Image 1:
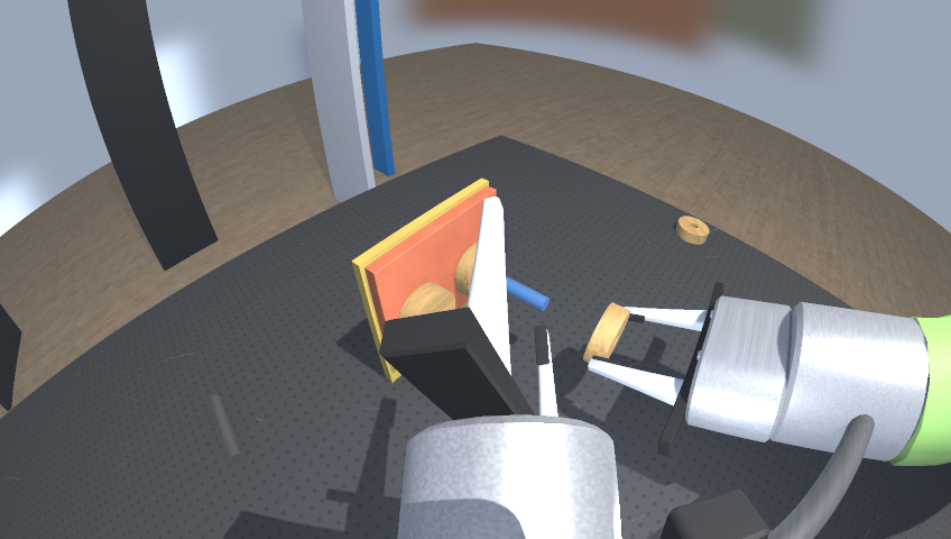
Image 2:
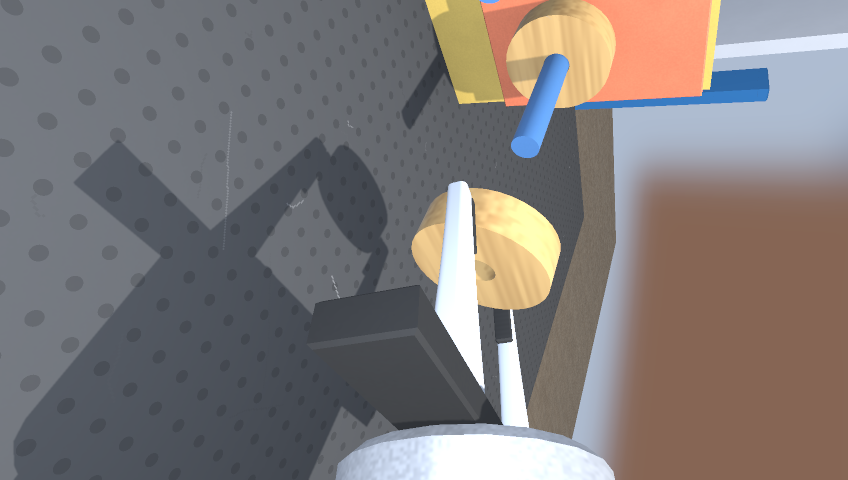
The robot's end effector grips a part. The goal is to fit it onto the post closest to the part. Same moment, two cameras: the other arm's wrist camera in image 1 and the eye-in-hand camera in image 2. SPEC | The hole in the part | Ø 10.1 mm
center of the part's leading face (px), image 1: (598, 331)
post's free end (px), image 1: (545, 304)
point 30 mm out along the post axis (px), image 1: (586, 325)
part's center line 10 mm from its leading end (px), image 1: (612, 338)
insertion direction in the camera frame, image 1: [-0.79, -0.40, 0.46]
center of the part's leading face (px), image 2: (491, 235)
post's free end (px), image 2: (524, 147)
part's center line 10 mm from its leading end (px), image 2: (480, 262)
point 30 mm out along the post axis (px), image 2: (499, 213)
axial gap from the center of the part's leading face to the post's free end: 39 mm
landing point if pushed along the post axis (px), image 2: (524, 147)
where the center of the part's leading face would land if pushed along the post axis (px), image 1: (545, 304)
